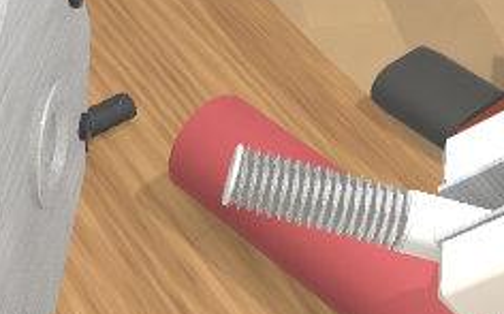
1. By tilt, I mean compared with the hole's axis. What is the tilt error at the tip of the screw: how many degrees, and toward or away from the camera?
8.2° toward the camera
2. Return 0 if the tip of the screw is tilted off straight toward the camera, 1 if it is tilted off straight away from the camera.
0
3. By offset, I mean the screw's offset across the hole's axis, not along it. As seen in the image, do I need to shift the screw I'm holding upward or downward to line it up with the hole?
upward
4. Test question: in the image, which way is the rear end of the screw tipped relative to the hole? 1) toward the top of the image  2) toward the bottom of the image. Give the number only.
2
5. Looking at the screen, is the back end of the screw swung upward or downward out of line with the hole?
downward
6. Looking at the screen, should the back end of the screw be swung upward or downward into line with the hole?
upward
